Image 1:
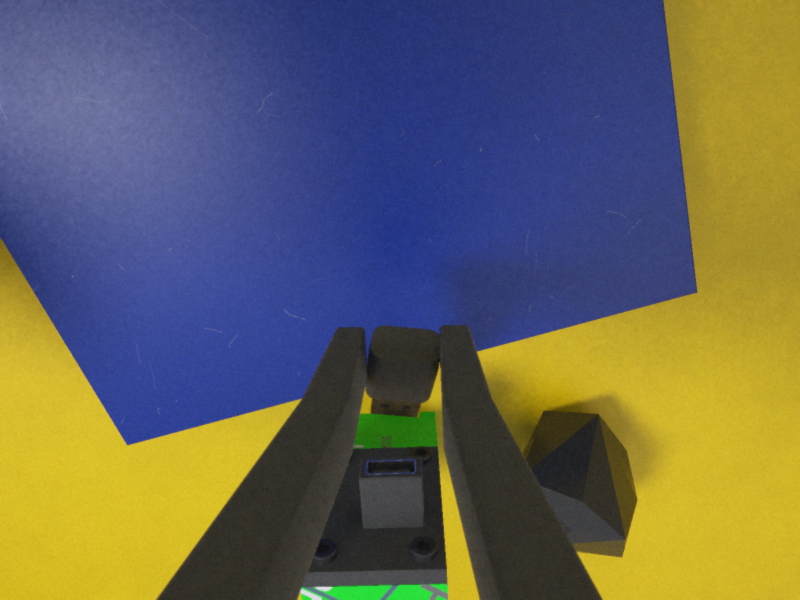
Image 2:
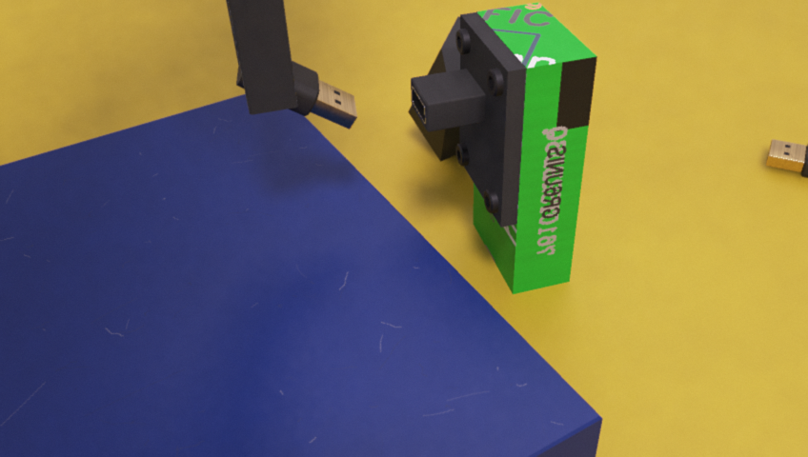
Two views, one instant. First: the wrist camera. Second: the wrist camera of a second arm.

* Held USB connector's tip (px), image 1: (394, 407)
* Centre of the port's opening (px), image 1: (391, 466)
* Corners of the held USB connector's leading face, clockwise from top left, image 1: (370, 397), (418, 401), (418, 418), (369, 413)
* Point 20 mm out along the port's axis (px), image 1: (387, 401)
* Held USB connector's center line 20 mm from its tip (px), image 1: (401, 370)
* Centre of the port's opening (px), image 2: (418, 104)
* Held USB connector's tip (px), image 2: (352, 112)
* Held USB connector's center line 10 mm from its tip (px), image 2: (319, 97)
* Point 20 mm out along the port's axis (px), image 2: (347, 116)
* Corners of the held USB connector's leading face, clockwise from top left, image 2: (354, 95), (358, 116), (350, 130), (347, 108)
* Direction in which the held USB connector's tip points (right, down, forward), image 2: [0.85, 0.34, 0.40]
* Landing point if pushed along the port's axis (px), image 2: (416, 101)
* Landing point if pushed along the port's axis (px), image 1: (397, 466)

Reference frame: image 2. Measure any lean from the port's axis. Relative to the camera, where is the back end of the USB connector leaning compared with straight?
Toward the camera

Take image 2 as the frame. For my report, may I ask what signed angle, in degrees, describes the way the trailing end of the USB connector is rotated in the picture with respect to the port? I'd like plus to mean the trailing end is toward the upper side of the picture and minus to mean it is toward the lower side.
+32°

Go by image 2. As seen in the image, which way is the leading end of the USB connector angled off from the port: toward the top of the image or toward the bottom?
bottom

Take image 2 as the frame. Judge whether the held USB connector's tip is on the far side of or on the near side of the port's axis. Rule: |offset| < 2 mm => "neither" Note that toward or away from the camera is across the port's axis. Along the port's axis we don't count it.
neither

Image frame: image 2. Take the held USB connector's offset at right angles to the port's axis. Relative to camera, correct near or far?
Near

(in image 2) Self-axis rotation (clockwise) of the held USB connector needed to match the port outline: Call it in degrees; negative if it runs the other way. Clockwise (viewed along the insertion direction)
-2

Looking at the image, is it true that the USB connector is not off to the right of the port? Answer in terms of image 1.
No

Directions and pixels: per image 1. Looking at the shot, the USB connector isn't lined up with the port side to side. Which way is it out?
Right
